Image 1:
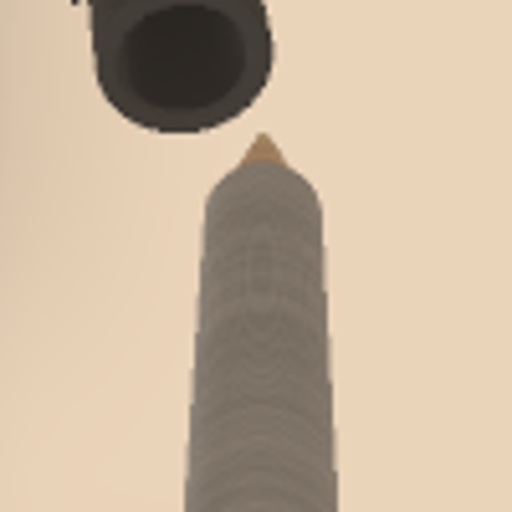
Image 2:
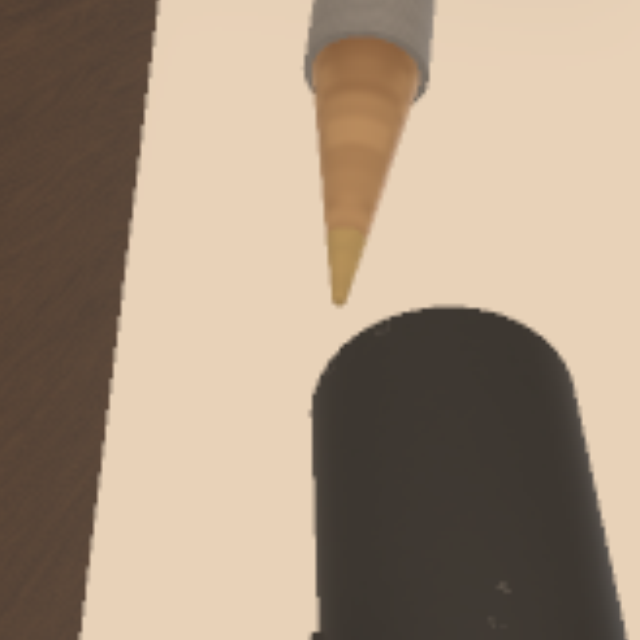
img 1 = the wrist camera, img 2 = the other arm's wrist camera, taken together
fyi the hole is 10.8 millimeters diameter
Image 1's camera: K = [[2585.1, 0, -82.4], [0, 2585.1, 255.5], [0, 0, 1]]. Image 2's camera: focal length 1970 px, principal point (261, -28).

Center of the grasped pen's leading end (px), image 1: (263, 137)
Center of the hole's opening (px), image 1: (184, 61)
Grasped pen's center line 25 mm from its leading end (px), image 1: (262, 241)
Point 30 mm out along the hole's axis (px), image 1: (217, 269)
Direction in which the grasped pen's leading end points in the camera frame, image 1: [0.13, -0.35, 0.93]
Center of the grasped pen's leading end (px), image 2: (339, 301)
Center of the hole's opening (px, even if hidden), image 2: (442, 407)
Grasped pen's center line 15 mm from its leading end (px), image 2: (359, 124)
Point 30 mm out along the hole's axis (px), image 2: (409, 125)
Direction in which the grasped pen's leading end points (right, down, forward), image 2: [-0.12, 0.69, -0.71]
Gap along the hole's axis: 10.7 mm
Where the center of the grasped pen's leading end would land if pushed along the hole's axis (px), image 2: (345, 416)
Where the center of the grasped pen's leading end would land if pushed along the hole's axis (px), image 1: (250, 68)

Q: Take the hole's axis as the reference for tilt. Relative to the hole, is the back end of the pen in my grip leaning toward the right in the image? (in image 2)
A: Yes

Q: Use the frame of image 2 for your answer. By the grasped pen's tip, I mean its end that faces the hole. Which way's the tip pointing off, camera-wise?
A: Away from the camera.

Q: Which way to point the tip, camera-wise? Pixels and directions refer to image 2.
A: Toward the camera.

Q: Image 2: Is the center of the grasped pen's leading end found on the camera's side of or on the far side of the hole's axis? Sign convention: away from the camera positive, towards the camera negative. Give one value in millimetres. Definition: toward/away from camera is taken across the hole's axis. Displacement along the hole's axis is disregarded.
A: +0.2
